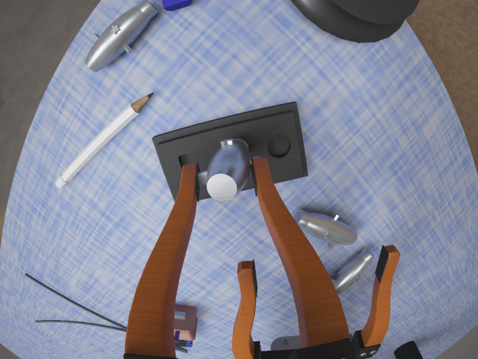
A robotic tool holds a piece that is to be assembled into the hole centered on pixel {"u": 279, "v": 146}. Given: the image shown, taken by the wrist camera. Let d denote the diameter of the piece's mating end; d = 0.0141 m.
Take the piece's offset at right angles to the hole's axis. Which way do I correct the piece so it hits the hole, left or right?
right
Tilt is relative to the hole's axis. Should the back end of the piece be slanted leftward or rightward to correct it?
It should be slanted rightward.
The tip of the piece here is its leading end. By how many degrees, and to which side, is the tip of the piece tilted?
7° to the right
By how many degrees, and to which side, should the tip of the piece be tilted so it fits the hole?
7° to the left
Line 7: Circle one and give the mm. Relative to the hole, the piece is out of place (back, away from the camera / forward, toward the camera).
Forward, toward the camera, 9.6 mm
